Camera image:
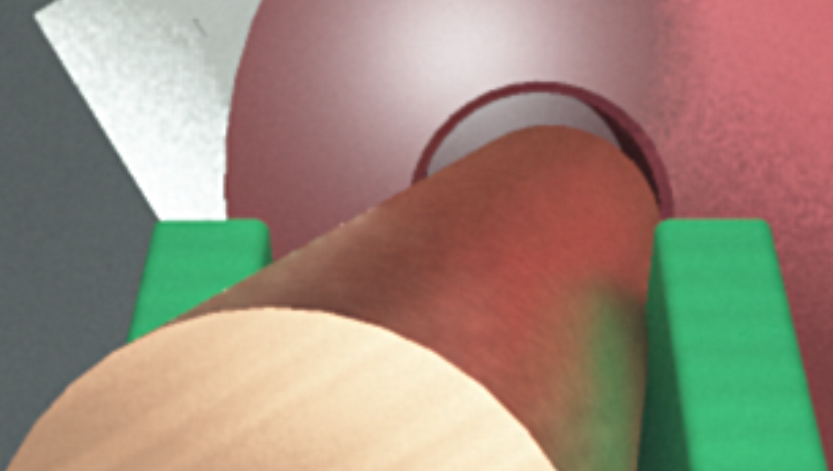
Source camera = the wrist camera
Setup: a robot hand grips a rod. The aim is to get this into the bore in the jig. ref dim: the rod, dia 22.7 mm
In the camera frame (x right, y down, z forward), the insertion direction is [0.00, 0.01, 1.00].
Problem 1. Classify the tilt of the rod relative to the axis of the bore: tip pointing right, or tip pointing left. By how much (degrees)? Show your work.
Tip at (550, 235)
50 mm back along its center line: (480, 339)
If it were straight, that would be at (596, 331)
The difference has a component of 115.7 px left
At about 14.82 px/mm, that's 115.7 / 14.82 = 7.8 mm
Its tail end leans asin(7.8 / 50) = 9° that way, so its tip points right
Answer: right, 9°
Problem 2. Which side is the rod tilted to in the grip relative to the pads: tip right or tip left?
right
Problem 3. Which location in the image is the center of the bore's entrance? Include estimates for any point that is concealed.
(540, 214)
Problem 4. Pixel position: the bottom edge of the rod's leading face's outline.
(550, 346)
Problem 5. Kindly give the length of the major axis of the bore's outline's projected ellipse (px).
244 px
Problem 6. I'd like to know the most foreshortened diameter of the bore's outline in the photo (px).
241 px
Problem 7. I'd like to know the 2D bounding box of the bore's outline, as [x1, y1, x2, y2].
[419, 93, 661, 336]
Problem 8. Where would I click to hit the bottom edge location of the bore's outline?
(540, 336)
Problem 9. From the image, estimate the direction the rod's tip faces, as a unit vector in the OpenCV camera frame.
[0.16, 0.00, 0.99]
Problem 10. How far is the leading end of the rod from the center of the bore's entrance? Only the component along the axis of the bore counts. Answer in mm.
Hard to tell from nearly end-on: about 16 to 33 mm. A look from the side would settle it.
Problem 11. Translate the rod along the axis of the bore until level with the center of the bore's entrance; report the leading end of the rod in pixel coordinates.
(540, 214)
